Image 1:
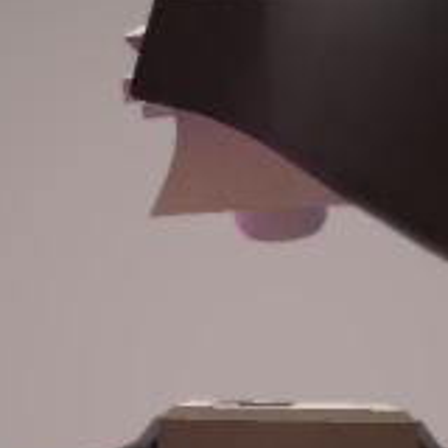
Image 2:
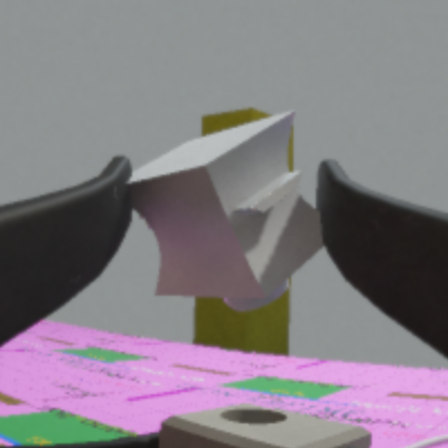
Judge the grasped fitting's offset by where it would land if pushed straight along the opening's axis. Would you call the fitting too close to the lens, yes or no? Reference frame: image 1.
Yes
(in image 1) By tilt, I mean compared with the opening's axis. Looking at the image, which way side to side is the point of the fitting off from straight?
Right
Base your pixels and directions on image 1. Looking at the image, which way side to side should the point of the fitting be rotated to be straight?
Left
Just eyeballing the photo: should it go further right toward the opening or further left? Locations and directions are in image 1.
It should go further left.
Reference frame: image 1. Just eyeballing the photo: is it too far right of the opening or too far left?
It's too far right.
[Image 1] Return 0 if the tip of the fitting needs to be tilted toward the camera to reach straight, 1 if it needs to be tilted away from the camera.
0
